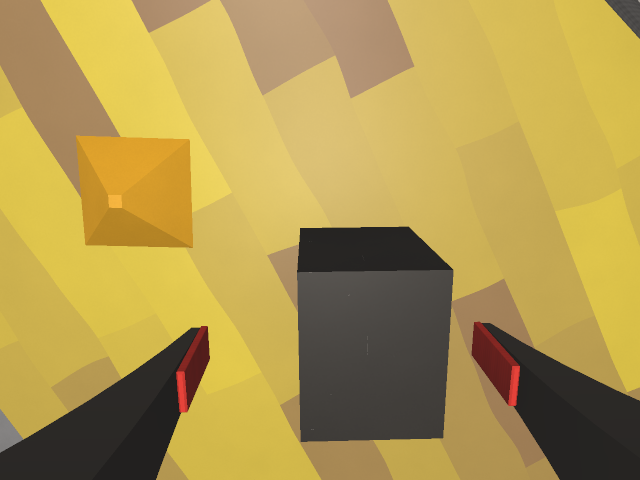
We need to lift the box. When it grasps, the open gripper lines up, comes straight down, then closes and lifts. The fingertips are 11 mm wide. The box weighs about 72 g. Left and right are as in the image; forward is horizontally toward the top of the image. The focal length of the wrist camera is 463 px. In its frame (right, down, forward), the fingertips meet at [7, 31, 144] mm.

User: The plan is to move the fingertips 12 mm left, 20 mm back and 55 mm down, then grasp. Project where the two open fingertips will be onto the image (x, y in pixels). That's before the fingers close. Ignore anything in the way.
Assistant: [209, 329] and [398, 326]

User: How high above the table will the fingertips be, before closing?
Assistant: 45 mm

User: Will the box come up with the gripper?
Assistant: No.

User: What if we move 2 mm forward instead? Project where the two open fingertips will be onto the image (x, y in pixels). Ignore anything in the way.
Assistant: [208, 336] and [472, 332]

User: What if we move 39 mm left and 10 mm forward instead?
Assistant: [77, 312] and [348, 308]
